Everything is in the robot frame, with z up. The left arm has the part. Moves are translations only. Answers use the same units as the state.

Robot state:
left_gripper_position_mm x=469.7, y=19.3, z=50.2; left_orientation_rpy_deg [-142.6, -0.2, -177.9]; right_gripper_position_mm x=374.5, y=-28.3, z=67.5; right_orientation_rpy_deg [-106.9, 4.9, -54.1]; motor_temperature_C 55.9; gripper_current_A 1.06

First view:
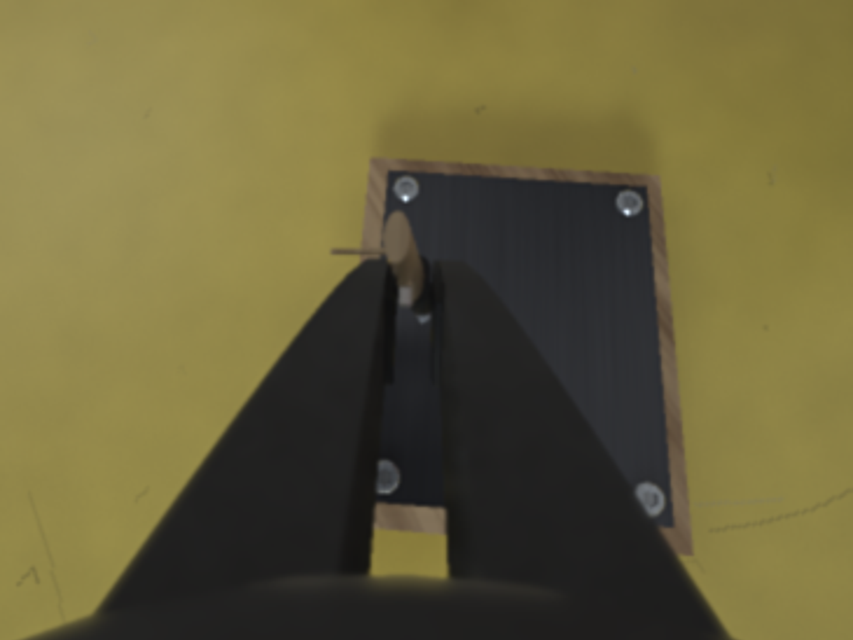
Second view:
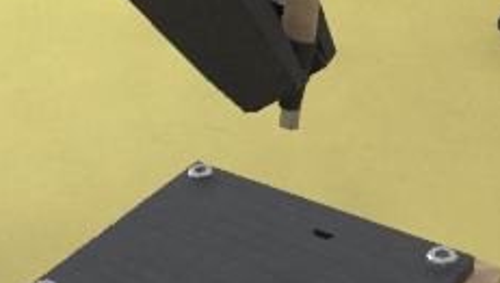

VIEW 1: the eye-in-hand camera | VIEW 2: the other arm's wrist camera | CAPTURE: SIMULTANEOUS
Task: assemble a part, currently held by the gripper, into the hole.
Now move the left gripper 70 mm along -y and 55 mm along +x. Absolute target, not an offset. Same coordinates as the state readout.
x=524.7, y=-50.7, z=50.2
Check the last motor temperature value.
55.9 C
